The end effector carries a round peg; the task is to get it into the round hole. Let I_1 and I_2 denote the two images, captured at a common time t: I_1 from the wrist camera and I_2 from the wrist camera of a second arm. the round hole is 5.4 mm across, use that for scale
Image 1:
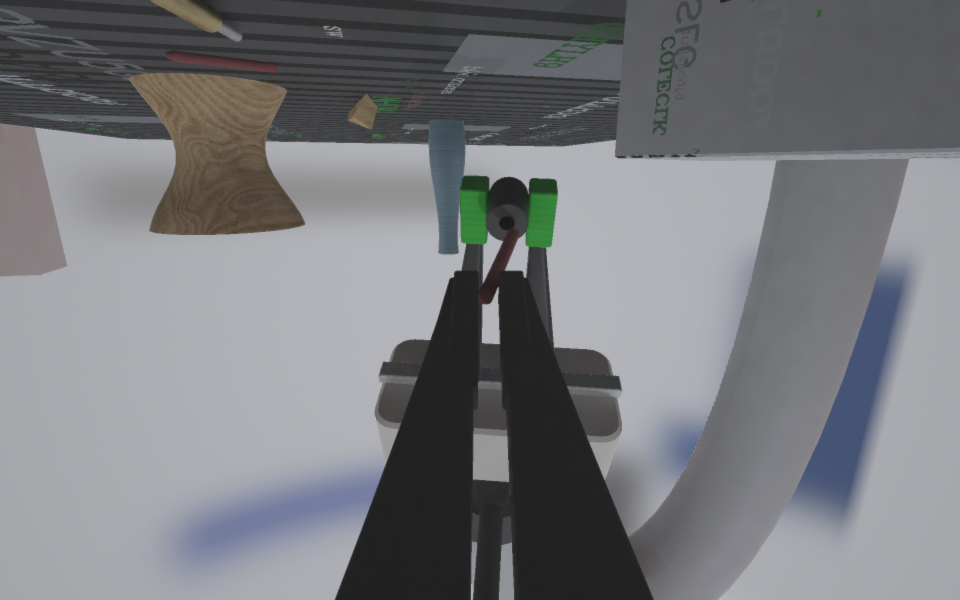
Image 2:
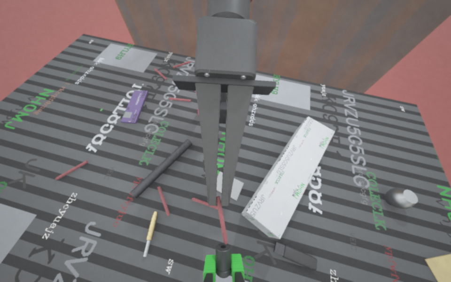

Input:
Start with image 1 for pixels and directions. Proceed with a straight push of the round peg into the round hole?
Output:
No. Swing the round peg's back end 10° to the right and 5° further from the camera, pivoting on its tip. Move the round peg 2.8 mm to the left and 1.1 mm nearer to the camera. Then push it straight in.
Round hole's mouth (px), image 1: [506, 223]
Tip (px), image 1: [514, 231]
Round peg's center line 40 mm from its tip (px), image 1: [488, 290]
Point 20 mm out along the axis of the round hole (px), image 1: [504, 254]
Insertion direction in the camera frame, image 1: [0.07, -0.61, 0.79]
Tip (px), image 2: [226, 243]
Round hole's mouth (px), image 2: [223, 246]
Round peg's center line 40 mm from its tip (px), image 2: [218, 200]
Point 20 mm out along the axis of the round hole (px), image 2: [222, 224]
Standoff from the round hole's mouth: 3.1 mm
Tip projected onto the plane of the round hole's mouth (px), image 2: [226, 247]
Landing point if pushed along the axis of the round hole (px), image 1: [514, 226]

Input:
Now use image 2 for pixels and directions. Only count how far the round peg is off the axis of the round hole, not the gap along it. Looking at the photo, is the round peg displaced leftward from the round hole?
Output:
No

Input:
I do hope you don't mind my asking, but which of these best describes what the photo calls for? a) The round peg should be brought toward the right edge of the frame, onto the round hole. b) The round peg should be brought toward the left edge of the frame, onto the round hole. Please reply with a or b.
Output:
b
